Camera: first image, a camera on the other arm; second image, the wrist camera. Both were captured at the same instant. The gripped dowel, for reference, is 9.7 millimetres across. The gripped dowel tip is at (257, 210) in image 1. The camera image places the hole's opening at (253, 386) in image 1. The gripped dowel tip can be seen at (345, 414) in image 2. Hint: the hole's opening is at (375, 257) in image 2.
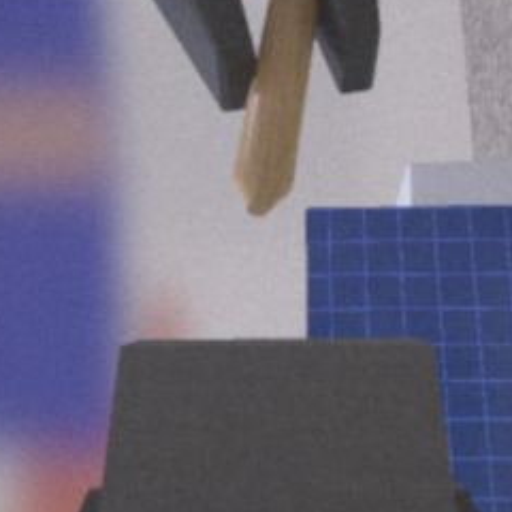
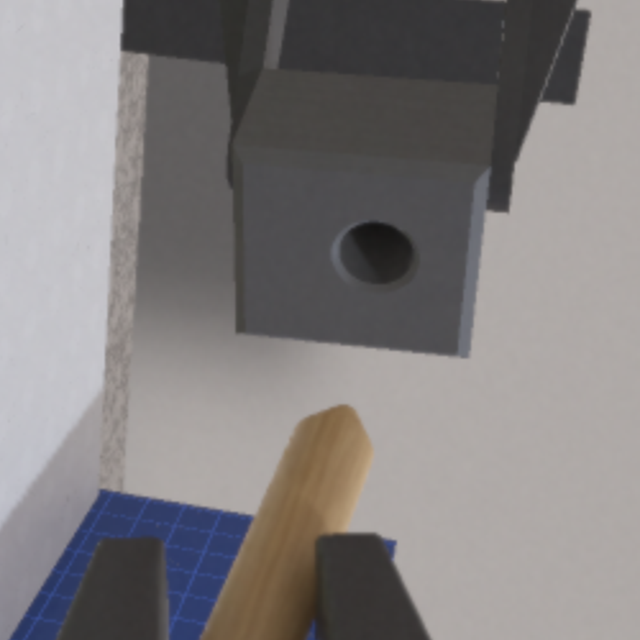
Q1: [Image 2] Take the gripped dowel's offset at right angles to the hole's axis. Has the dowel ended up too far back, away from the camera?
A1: Yes

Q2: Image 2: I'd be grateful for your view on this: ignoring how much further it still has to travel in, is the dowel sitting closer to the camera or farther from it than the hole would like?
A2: farther

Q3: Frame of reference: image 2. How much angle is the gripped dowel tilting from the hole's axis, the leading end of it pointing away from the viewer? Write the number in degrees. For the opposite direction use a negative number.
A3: -1

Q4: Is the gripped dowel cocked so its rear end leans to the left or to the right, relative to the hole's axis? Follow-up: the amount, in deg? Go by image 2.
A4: 7° left

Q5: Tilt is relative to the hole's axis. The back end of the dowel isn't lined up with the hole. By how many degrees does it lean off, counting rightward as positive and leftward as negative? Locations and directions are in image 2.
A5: -7°
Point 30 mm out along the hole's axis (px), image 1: (256, 200)
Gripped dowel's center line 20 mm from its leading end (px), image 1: (273, 116)
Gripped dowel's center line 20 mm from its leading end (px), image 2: (297, 532)
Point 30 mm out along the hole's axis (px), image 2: (346, 399)
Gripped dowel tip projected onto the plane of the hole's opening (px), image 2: (374, 271)
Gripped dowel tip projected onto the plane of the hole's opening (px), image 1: (254, 394)
